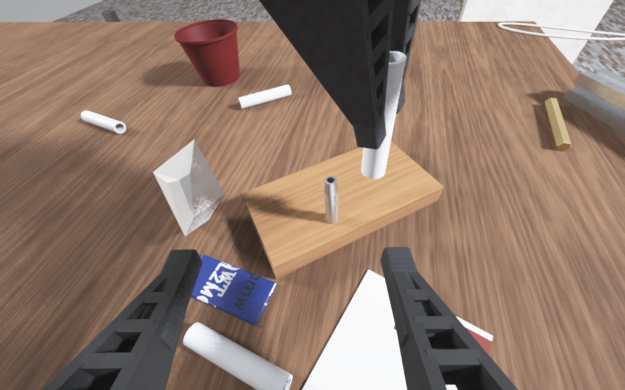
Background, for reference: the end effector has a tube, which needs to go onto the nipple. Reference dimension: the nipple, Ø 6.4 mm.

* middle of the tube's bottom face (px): (372, 171)
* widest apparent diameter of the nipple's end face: 12 px
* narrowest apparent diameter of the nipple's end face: 8 px
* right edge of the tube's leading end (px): (384, 171)
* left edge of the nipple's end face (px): (324, 179)
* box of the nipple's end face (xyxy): [324, 176, 336, 184]
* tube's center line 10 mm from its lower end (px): (375, 152)
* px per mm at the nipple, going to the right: 2.4
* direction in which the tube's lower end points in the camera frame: [0.07, 0.65, 0.75]
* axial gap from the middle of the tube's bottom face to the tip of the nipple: 4.2 mm
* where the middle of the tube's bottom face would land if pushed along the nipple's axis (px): (371, 178)
